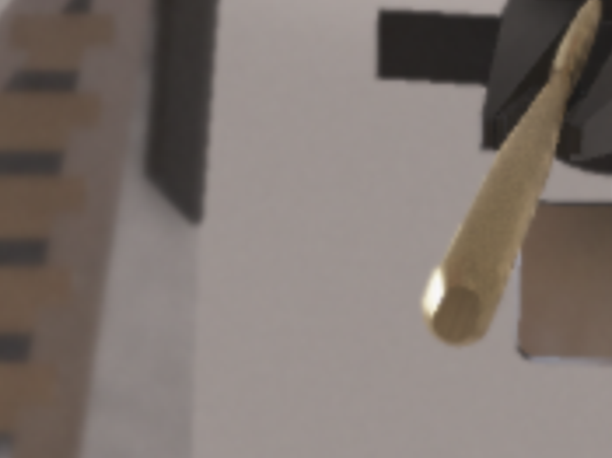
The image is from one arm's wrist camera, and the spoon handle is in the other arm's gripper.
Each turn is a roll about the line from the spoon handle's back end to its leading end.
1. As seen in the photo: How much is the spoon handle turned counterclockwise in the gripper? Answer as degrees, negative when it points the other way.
-20
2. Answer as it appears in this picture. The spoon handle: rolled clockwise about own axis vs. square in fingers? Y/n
yes
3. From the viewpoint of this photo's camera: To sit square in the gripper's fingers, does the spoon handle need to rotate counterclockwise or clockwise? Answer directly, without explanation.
counterclockwise
